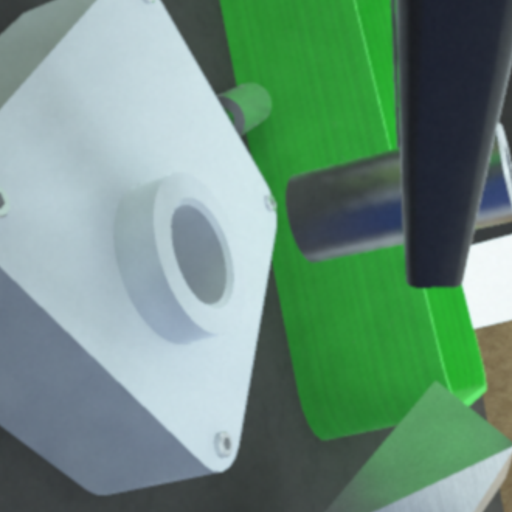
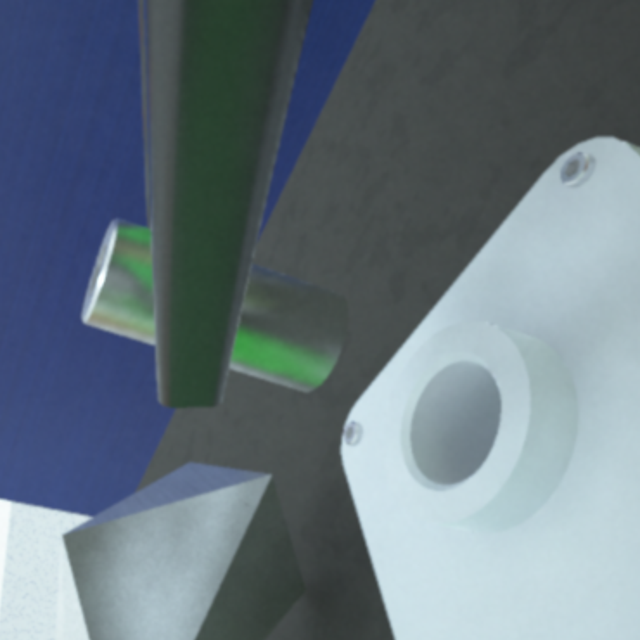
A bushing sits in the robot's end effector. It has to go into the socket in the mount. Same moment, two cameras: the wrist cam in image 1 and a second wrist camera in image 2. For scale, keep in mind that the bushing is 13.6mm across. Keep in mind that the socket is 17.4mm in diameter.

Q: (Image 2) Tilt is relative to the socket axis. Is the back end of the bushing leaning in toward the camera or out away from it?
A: away
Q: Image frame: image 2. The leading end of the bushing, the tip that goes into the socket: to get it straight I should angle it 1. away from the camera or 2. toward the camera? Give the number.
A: 1
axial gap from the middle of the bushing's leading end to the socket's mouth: 20.7 mm
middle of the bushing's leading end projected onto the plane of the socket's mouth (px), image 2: [453, 377]
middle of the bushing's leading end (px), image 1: [306, 218]
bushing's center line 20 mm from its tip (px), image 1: [434, 188]
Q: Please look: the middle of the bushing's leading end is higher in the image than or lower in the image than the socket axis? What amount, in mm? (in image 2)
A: 5.9 mm higher
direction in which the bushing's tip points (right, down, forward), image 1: [-0.94, 0.19, 0.30]
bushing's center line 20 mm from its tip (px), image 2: [177, 296]
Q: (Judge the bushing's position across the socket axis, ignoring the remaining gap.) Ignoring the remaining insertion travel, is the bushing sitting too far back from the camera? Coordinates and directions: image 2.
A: Yes.
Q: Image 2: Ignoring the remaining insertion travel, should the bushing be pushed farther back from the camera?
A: No.
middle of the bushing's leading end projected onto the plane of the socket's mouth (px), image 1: [186, 254]
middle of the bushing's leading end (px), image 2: [320, 342]
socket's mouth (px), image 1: [204, 252]
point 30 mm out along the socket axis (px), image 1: [373, 203]
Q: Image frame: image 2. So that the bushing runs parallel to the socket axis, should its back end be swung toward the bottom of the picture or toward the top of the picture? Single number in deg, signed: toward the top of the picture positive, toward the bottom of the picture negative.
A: -3
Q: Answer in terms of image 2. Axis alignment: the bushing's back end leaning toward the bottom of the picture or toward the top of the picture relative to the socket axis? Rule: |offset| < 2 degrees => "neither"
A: up
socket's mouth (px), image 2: [446, 420]
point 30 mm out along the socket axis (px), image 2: [246, 370]
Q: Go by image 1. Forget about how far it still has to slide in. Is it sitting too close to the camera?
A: Yes
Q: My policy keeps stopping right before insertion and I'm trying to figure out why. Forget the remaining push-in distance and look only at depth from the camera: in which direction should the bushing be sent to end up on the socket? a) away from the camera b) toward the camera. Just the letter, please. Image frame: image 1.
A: a
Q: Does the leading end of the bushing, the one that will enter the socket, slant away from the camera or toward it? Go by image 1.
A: away
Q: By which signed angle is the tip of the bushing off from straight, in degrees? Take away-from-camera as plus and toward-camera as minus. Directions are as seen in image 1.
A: +4°
